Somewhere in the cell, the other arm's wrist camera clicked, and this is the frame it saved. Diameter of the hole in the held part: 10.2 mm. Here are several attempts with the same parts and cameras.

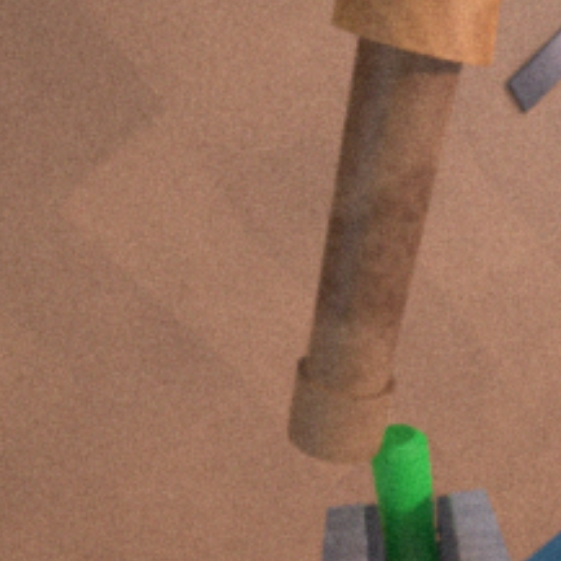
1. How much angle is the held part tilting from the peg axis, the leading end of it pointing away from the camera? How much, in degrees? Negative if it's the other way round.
0

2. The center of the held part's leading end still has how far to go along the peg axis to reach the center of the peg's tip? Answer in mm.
2 mm

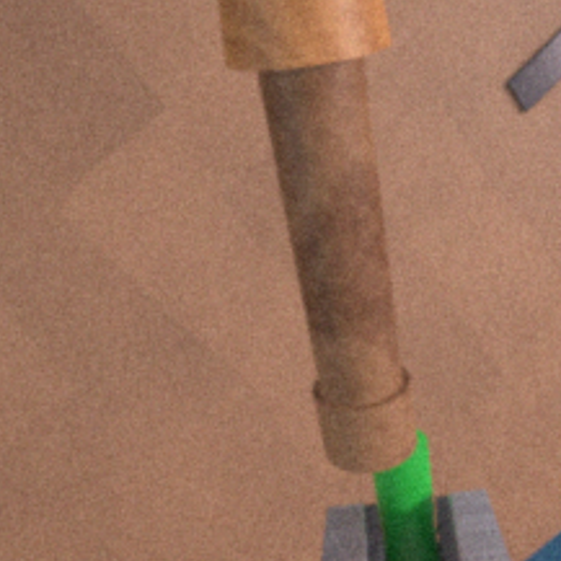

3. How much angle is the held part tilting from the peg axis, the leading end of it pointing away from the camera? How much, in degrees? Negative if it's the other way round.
0

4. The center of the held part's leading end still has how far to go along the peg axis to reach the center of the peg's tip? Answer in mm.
0 mm

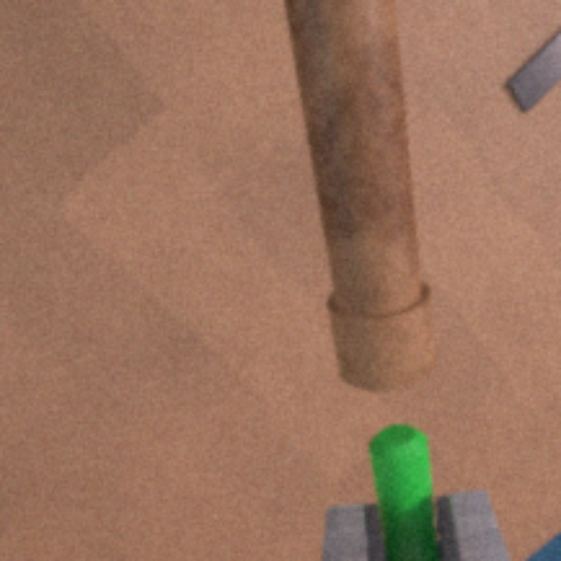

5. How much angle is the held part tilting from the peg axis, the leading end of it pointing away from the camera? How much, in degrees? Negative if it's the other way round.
0

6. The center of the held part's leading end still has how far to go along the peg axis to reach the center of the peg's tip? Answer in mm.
12 mm

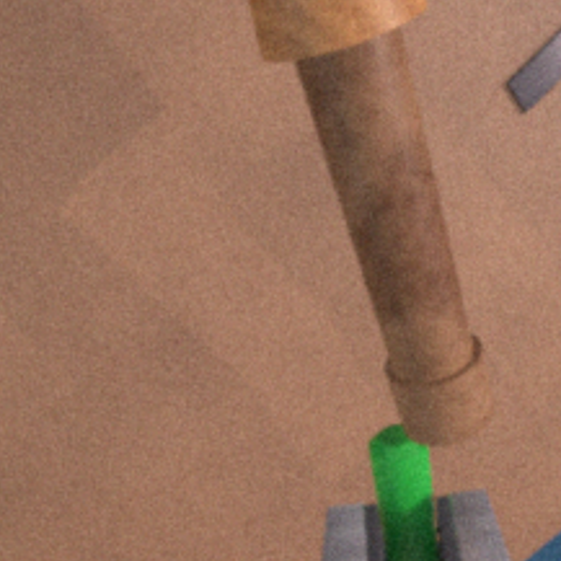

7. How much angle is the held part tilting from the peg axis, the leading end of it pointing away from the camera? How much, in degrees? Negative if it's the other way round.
4

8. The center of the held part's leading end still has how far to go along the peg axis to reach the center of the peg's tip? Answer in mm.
3 mm

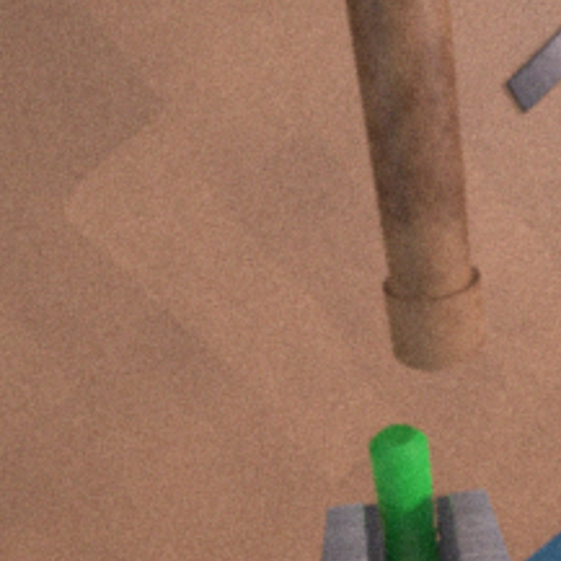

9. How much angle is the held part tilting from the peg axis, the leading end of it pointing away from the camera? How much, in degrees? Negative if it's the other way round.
1

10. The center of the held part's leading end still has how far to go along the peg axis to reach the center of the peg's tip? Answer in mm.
11 mm

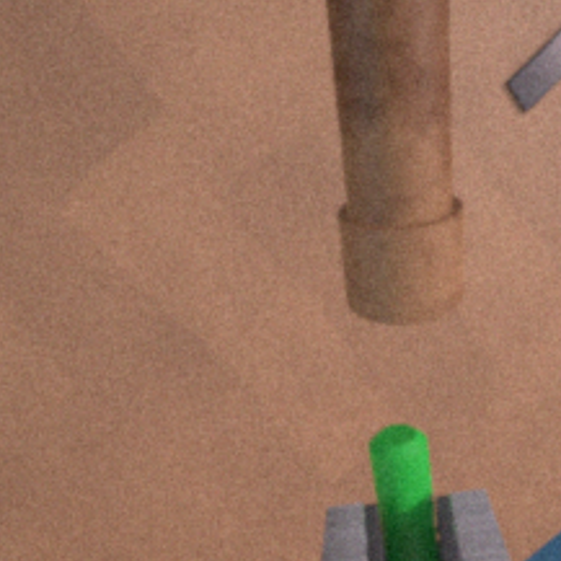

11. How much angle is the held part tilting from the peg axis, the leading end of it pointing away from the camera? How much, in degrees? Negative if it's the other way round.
0

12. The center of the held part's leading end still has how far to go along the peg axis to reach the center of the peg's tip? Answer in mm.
27 mm

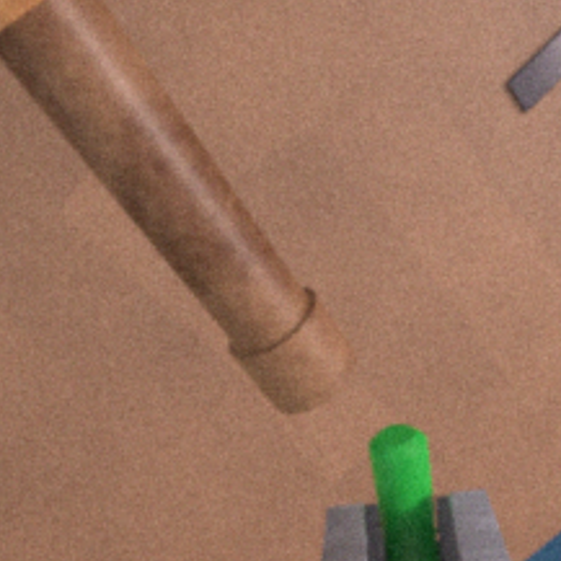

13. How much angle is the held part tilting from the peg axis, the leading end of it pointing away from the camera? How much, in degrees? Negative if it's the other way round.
5

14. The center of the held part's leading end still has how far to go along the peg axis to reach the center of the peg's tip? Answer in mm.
12 mm

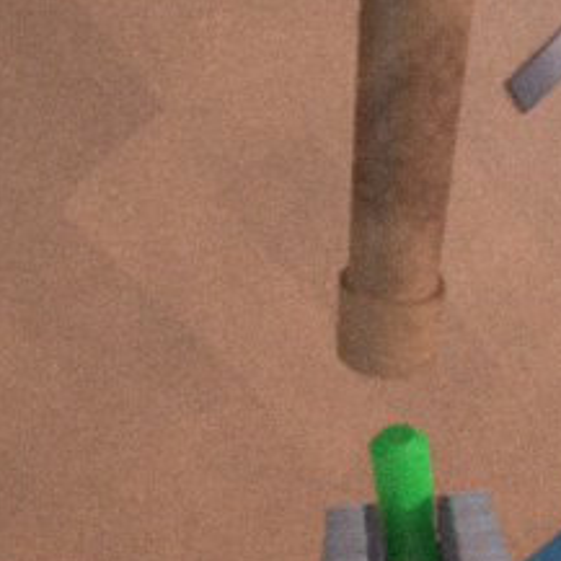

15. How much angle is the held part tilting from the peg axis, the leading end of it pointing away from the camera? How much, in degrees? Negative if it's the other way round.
3

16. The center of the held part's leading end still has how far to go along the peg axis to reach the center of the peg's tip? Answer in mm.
15 mm
